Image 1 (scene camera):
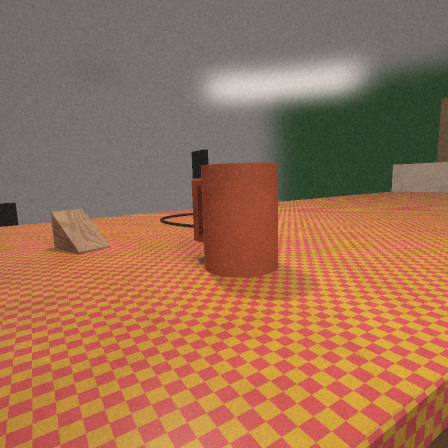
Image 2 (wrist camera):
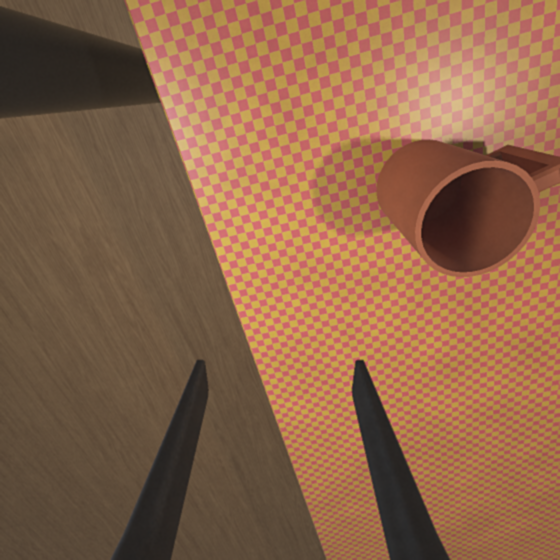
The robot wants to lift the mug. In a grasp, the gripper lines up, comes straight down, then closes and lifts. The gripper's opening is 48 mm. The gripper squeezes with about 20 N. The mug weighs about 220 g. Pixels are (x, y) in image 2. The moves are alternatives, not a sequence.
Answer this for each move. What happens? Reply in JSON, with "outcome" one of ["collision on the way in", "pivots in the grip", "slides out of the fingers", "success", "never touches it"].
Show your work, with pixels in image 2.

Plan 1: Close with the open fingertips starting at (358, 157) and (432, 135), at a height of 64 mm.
Way in: clear.
Between the pads: nothing. They close 6 mm to the side of it.
Answer: {"outcome": "never touches it"}

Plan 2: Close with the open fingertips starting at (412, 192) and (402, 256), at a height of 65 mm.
Way in: a finger hits the mug at (421, 207).
Answer: {"outcome": "collision on the way in"}

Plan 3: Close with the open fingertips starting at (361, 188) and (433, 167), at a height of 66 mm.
Way in: a finger hits the mug at (459, 176).
Answer: {"outcome": "collision on the way in"}
